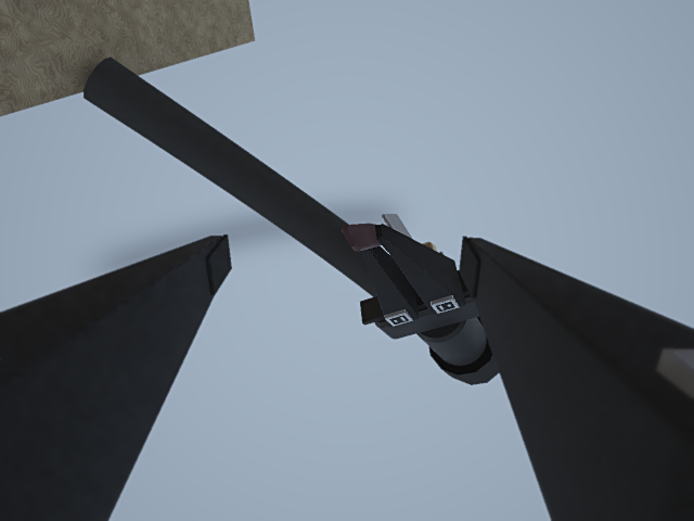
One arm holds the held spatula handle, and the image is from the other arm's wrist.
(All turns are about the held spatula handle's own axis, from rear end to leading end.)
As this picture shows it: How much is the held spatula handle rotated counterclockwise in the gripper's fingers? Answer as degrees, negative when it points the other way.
14

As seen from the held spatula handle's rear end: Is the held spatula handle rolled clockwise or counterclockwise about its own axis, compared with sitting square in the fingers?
Clockwise

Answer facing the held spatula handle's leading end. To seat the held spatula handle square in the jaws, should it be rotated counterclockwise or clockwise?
Clockwise
